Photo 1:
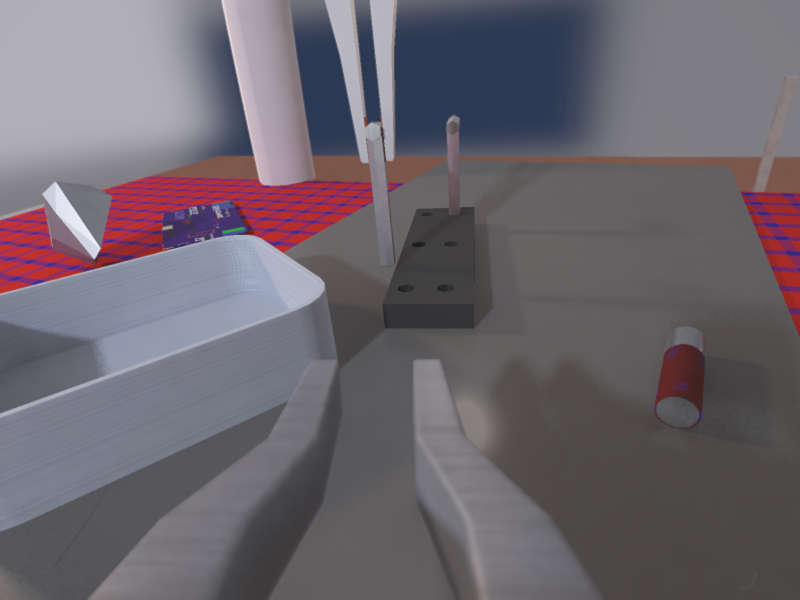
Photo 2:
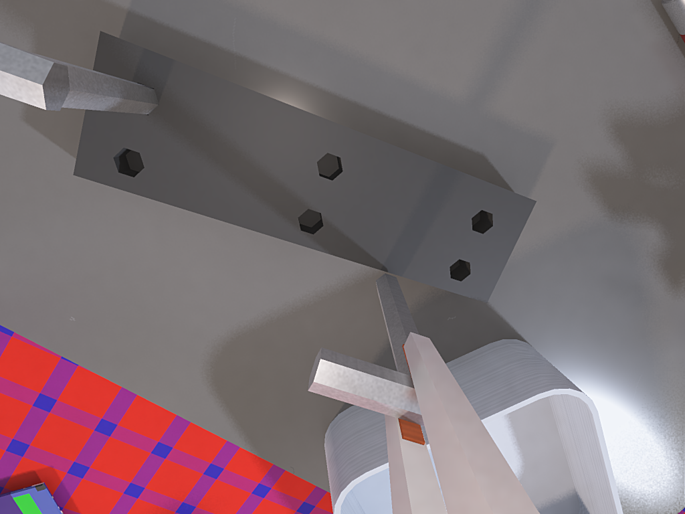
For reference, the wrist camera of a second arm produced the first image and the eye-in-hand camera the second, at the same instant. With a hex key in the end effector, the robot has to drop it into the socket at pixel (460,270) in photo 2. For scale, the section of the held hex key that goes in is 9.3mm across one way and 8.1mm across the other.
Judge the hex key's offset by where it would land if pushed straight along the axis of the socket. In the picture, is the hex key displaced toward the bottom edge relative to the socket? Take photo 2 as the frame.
Yes
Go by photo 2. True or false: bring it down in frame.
False
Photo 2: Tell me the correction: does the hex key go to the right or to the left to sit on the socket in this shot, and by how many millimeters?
To the right, 30.7 millimeters
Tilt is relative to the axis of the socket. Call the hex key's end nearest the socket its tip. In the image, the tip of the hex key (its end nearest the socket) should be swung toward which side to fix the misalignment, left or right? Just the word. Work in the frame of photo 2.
left
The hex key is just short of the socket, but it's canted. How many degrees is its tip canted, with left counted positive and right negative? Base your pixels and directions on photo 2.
-7.3°
